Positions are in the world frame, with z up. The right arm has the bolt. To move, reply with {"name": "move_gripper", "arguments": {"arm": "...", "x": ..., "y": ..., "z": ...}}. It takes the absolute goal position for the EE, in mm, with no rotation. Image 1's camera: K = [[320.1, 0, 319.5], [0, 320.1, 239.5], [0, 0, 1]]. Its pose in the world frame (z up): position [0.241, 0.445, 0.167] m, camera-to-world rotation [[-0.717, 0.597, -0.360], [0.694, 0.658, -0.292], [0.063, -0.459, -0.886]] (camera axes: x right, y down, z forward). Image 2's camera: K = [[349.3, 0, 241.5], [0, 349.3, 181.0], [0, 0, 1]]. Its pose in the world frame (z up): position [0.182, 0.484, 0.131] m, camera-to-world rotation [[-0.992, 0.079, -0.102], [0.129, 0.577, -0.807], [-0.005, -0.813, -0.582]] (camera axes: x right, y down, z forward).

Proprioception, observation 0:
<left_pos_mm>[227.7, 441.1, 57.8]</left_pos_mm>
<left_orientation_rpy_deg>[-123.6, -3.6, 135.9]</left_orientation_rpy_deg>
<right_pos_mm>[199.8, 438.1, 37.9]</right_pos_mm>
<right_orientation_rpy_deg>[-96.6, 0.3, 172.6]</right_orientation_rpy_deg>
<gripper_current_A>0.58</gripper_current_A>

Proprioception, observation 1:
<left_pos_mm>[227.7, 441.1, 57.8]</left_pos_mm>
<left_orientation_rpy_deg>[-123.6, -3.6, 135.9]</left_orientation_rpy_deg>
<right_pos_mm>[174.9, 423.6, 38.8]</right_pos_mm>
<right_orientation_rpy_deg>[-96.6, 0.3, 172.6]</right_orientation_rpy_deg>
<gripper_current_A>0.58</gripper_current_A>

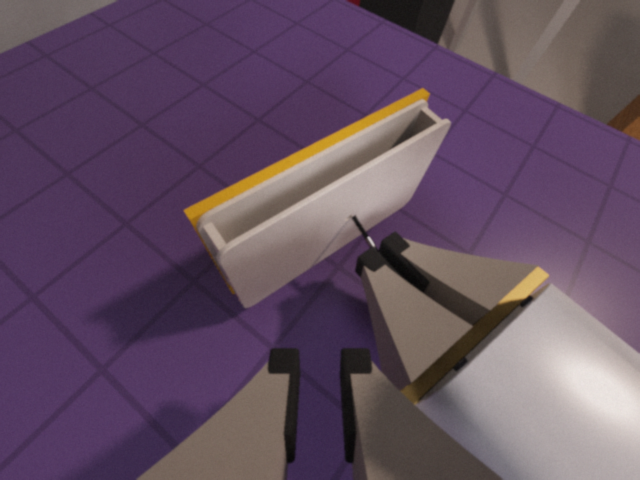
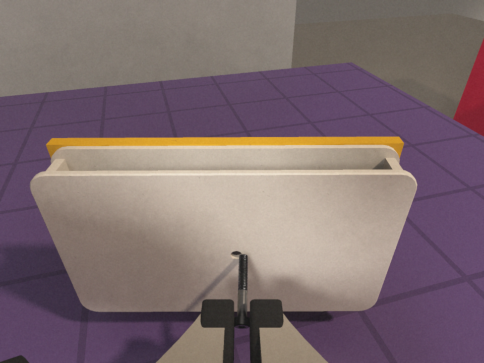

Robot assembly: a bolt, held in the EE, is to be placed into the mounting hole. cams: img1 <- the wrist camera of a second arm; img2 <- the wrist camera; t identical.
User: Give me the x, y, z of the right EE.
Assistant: [174.9, 423.6, 38.8]
